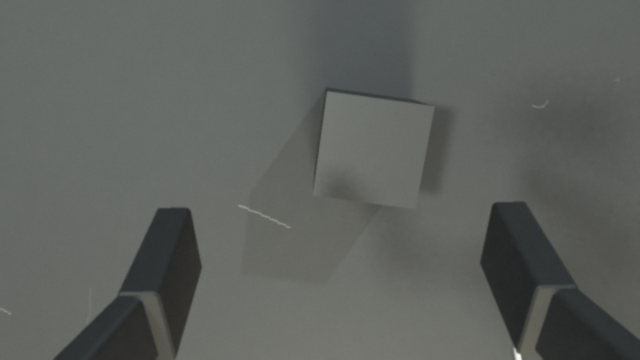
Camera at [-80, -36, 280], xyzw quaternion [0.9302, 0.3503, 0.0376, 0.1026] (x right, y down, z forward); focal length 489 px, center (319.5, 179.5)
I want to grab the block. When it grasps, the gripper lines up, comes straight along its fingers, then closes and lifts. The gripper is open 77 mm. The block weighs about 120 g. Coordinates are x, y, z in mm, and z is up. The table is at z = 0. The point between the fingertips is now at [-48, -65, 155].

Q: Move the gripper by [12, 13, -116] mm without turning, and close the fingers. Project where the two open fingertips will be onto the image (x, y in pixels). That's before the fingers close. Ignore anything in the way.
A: [289, 156] and [444, 154]

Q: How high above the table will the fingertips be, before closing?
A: 39 mm

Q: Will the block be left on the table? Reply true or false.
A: false
